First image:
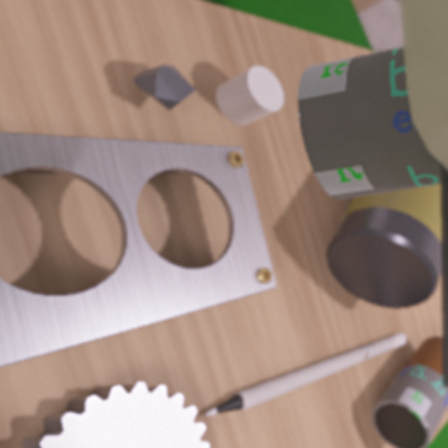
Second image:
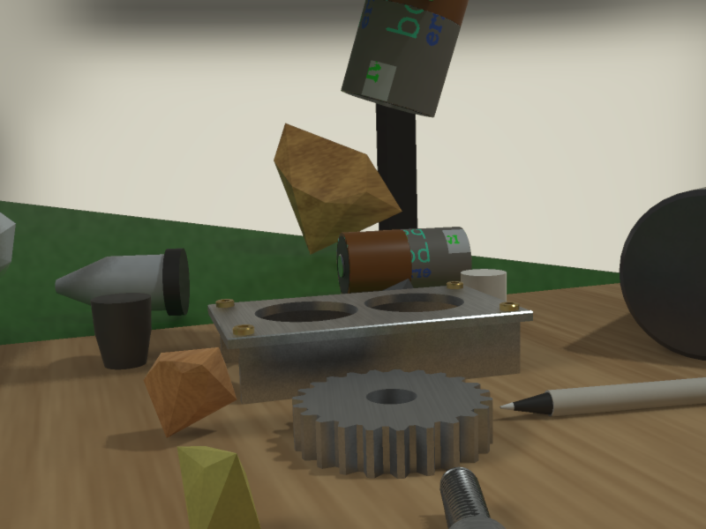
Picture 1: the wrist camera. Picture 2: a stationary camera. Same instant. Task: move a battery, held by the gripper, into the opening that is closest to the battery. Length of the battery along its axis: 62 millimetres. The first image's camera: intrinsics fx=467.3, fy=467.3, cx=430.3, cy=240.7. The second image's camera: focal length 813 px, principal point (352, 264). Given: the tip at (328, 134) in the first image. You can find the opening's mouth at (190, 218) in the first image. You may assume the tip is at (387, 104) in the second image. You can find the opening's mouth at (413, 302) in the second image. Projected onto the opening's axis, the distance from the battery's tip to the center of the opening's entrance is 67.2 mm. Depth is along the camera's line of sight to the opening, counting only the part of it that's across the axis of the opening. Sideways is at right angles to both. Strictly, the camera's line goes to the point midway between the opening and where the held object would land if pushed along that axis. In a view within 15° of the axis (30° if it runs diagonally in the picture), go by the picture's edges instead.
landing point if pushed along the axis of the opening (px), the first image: (168, 198)

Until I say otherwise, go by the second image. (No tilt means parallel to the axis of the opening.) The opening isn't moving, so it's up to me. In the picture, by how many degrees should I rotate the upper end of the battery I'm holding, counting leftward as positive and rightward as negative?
17.5°

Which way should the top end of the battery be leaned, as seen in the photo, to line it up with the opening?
Left
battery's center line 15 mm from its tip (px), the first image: (384, 124)

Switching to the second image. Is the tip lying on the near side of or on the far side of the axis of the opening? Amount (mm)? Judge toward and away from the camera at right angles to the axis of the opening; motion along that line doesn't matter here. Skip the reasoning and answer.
5.0 mm to the far side

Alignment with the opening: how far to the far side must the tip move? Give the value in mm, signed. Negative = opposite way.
-5.0
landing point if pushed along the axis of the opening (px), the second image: (391, 299)
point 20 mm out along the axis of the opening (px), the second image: (412, 244)
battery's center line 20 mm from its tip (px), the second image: (403, 46)
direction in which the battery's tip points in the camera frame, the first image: [-0.97, 0.12, 0.19]
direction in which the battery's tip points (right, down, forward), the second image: [-0.27, 0.95, 0.16]

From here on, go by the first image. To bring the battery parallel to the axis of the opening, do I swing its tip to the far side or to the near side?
far side

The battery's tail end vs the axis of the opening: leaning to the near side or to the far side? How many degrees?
14.5° to the far side

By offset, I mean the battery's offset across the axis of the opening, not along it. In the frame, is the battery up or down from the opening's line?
It's up from the line in the frame.

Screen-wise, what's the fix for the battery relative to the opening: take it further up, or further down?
Take it further down on the screen.
